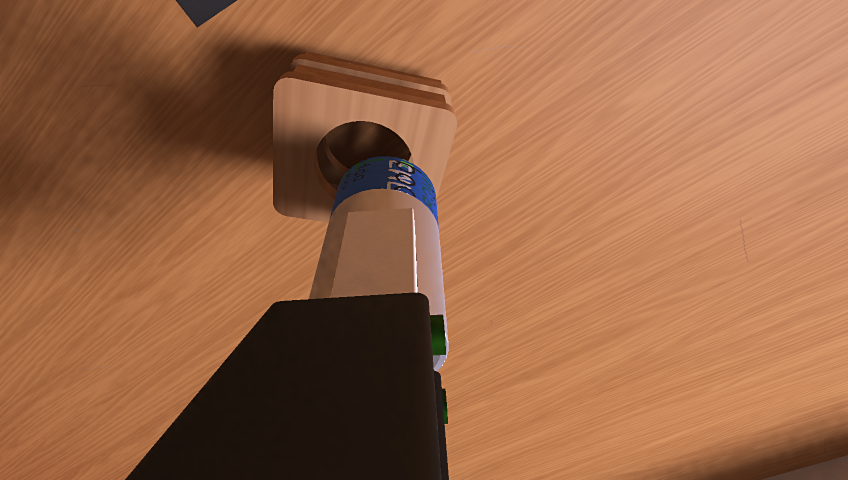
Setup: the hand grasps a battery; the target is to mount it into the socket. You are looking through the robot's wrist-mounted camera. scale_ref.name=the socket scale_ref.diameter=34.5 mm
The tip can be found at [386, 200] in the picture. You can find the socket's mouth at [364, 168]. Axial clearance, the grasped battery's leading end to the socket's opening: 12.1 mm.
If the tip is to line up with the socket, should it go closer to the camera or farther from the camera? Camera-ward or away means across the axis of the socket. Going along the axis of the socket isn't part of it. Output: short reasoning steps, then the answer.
Tip at [386, 200], socket at [364, 168]
Gap along the axis ≈ 12.1 mm
Pushed straight in, it lands at [387, 182]
Its miss has a component of 10.7 px farther from the camera
Scale that way ≈ 2.49 px/mm
Offset = 10.7 / 2.49 = 4.3 mm
Answer: Closer

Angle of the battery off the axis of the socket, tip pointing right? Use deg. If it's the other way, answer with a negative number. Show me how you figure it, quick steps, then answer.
Tip at [386, 200]
10 mm back along its center line: [385, 217]
If it were straight, that would be at [385, 217]
The difference has a component of 0.5 px left
At about 3.18 px/mm, that's 0.5 / 3.18 = 0.2 mm
Its back end leans asin(0.2 / 10) = 1° that way, so its tip points right
Answer: +1
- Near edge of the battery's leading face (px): [392, 156]
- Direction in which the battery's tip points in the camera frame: [-0.02, -0.62, 0.79]
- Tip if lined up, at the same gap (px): [361, 186]
